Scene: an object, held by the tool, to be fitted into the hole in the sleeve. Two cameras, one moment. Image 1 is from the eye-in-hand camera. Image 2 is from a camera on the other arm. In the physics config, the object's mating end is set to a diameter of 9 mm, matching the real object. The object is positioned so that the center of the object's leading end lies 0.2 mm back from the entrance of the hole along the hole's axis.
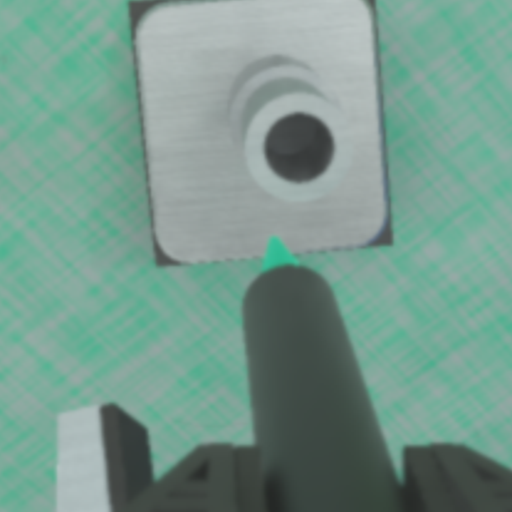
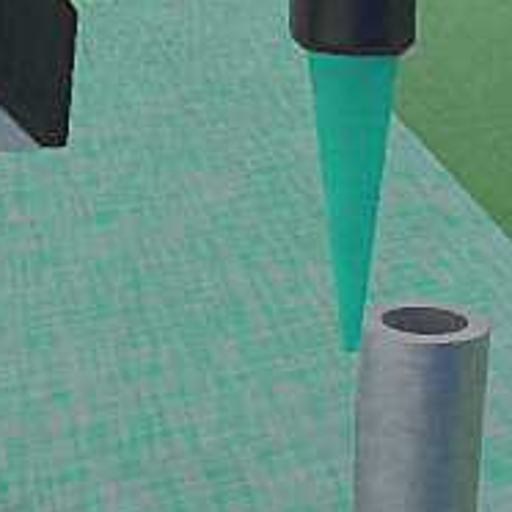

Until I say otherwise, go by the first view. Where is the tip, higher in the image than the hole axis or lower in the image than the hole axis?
lower
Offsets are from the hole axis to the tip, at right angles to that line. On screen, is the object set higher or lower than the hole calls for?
lower
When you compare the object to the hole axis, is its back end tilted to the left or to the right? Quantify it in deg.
1° right
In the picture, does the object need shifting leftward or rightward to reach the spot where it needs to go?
It needs shifting rightward.
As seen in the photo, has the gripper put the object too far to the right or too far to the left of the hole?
It has put it too far to the left.
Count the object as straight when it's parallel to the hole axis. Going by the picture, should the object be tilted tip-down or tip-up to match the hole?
tip-down
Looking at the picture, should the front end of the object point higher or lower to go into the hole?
lower
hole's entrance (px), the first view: [299, 147]
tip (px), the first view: [274, 241]
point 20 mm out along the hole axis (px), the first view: [309, 167]
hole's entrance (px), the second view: [424, 320]
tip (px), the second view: [350, 349]
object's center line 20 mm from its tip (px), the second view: [352, 170]
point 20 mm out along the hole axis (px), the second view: [432, 155]
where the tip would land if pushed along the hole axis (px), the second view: [350, 351]
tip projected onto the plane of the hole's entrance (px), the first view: [274, 240]
